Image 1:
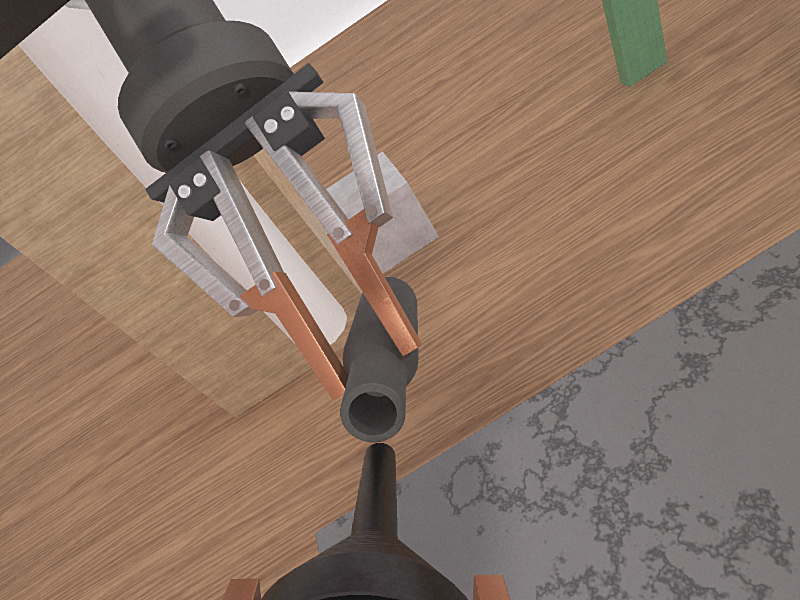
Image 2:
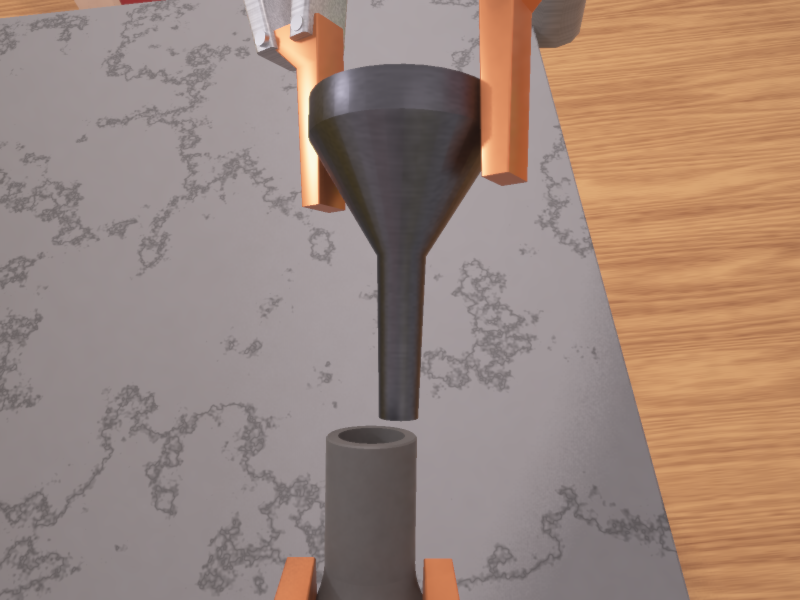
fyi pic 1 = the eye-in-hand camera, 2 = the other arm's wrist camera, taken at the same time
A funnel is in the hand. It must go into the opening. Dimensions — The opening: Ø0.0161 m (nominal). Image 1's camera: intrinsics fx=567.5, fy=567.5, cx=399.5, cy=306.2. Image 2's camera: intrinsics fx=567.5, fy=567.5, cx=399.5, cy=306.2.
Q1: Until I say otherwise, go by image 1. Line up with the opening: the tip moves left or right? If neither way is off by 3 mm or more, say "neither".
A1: Left
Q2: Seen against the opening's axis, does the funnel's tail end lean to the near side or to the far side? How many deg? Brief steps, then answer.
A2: If it were straight, the funnel would be seen about 31° from end-on
It's seen about 33° from end-on
Its tail end leans 33 - 31 = 2° to the far side, so its tip points to the near side
=> 2° to the far side
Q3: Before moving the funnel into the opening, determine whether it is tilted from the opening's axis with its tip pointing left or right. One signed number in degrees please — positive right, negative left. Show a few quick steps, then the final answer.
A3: Tip at (380, 456)
50 mm back along its center line: (371, 567)
If it were straight, that would be at (369, 562)
The difference has a component of 3.2 px right
At about 3.96 px/mm, that's 3.2 / 3.96 = 0.8 mm
Its tail end leans asin(0.8 / 50) = 1° that way, so its tip points left
=> -1
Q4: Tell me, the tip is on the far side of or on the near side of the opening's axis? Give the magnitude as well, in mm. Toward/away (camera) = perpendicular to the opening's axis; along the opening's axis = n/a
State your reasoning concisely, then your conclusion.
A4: Image 1: tip at (380, 456), opening at (372, 413)
Image 2: tip at (398, 417), opening at (371, 435)
Let g be the gap along the axis, d the offset away from image 1's camera, and s the offset to the right in image 1
s ≈ 4.2 mm
In image 1 it looks 13.6 mm out along the axis: 0.46 g + 0.89 d - 0.02 s = 13.6
In image 2 it looks 4.6 mm out along the axis: 0.97 g + 0.17 d + 0.16 s = 4.6
Solving: g = 1.5 mm, d = 14.6 mm
=> 14.6 mm to the far side
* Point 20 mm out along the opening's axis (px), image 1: (368, 445)
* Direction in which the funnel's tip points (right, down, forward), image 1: [0.01, -0.31, 0.95]
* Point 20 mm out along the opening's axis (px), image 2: (372, 352)
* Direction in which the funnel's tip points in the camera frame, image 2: [-0.02, 1.00, -0.02]
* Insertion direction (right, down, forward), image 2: [-0.01, 1.00, 0.01]
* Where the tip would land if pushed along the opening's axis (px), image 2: (398, 423)
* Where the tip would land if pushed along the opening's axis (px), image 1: (380, 454)
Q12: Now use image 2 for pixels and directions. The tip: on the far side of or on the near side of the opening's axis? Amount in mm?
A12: 13.7 mm to the far side
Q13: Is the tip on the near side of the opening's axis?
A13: No
